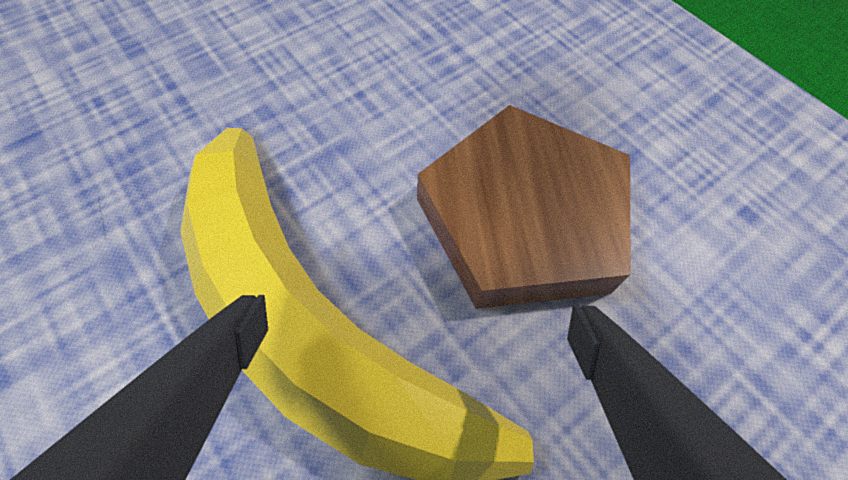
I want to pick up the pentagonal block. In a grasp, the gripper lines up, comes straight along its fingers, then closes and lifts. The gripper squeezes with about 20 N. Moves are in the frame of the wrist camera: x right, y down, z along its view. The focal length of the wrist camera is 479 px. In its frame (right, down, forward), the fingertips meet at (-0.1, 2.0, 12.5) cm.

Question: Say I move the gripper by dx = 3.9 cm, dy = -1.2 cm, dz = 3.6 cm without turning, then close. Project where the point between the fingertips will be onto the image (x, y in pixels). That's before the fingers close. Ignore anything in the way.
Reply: (535, 263)

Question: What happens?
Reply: The fingers miss it, and close on air.

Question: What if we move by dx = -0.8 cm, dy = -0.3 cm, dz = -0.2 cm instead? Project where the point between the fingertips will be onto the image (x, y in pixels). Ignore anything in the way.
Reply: (388, 305)

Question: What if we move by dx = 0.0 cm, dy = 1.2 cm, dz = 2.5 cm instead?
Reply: (419, 343)
